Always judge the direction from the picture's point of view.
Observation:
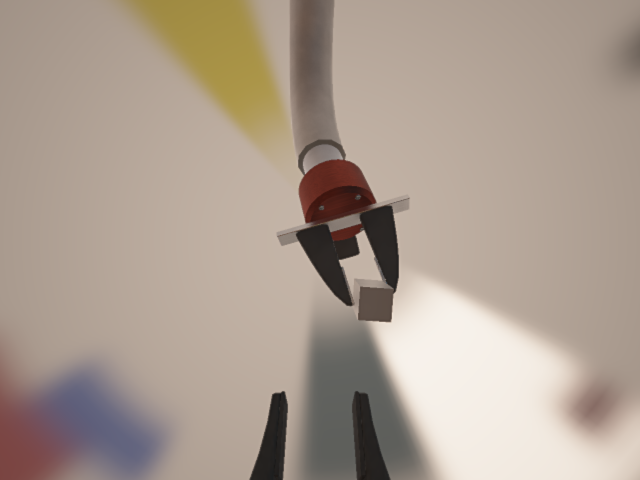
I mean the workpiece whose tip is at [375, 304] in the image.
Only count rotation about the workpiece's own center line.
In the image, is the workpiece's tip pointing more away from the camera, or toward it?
toward
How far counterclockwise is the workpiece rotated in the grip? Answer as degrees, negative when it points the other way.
-20
